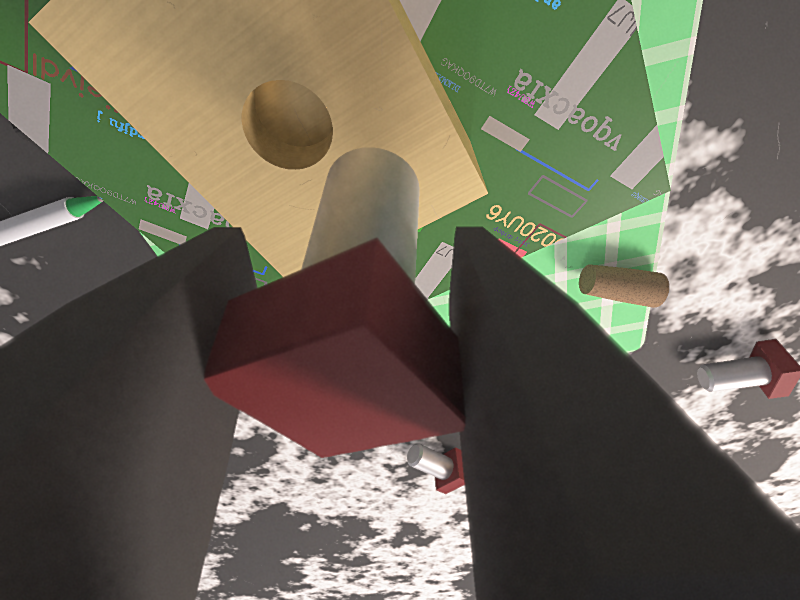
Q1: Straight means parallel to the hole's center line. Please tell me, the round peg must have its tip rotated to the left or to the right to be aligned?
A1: To the left.

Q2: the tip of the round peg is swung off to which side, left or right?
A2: right

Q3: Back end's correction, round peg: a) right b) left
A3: a

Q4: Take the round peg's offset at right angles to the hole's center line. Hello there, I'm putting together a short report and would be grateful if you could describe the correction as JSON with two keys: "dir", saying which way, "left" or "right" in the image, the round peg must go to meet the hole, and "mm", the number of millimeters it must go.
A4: {"dir": "left", "mm": 20}

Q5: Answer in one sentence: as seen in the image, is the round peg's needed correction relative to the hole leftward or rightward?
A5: Its needed correction is leftward.

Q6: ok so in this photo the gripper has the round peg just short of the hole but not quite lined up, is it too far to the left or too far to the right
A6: too far to the right

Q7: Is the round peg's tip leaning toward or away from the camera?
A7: It's leaning toward the camera.

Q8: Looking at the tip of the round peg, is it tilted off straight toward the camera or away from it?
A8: Toward

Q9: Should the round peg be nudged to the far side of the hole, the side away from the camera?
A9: No

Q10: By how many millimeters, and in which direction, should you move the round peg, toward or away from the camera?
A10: 2 mm toward the camera
